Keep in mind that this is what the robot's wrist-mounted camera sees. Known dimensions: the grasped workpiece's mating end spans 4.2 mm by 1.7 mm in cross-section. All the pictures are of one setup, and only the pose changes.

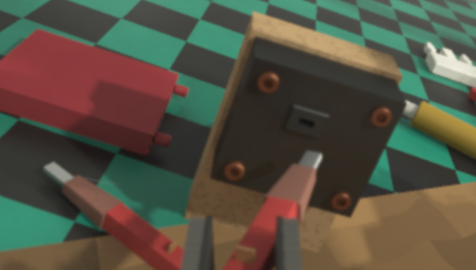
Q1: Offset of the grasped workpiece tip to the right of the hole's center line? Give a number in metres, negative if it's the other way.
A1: +0.0008
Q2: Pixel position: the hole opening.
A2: (306, 123)
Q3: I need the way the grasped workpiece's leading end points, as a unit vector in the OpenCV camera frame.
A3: [0.33, -0.25, 0.91]

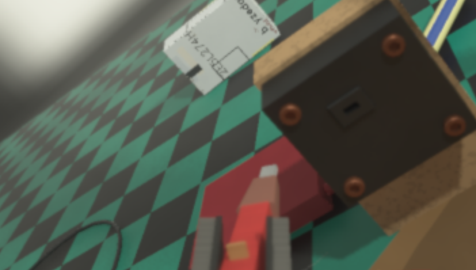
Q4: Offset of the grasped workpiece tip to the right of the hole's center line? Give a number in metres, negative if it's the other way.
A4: -0.0235
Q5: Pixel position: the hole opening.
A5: (351, 108)
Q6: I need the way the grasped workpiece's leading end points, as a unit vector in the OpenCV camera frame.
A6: [0.11, -0.15, 0.98]

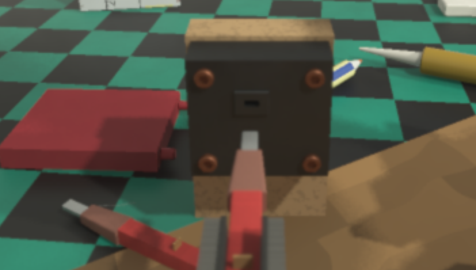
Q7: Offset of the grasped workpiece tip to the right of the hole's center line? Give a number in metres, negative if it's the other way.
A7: 0.0000
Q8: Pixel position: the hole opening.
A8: (251, 103)
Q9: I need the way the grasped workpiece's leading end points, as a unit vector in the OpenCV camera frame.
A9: [0.00, -0.38, 0.93]

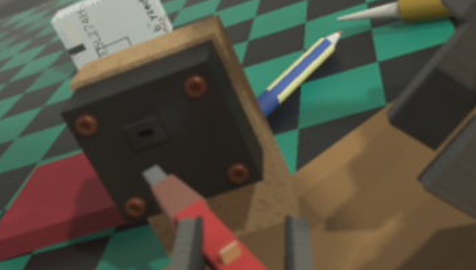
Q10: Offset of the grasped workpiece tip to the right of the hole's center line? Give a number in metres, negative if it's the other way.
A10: +0.0045
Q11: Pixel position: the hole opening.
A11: (145, 133)
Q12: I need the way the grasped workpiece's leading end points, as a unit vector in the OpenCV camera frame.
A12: [-0.50, -0.16, 0.85]

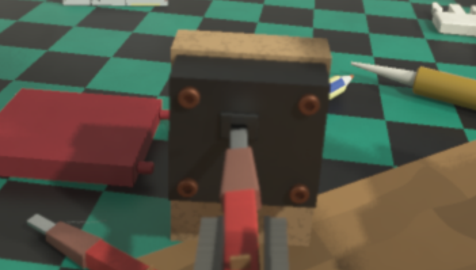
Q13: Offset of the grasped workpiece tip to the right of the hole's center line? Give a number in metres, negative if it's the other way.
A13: 0.0000
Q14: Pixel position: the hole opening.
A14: (238, 127)
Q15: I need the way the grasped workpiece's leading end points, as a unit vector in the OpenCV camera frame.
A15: [-0.06, -0.39, 0.92]

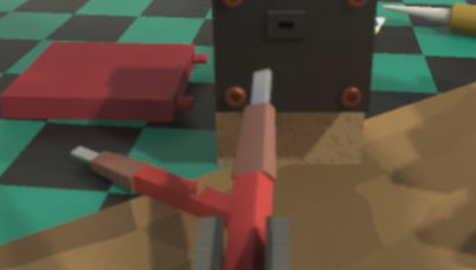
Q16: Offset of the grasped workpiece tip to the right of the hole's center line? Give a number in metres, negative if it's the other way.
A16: -0.0062
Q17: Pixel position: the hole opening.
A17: (285, 25)
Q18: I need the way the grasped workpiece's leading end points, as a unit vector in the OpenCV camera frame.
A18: [0.07, -0.78, 0.62]

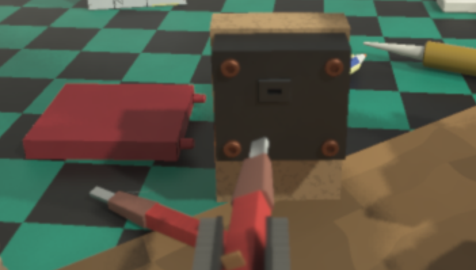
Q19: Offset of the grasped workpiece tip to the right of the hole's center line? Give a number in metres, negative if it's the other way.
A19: -0.0048
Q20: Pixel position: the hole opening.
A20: (274, 91)
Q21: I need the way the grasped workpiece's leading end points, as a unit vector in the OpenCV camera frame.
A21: [0.05, -0.32, 0.94]

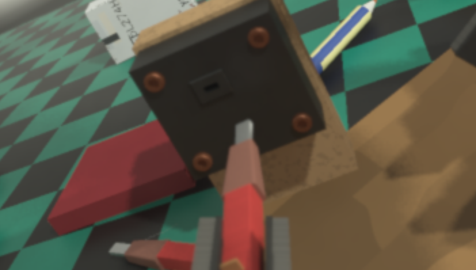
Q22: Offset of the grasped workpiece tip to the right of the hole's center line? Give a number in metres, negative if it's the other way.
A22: +0.0100
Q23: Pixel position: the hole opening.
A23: (211, 87)
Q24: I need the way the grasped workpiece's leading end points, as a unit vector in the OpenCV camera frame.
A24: [-0.03, -0.44, 0.90]
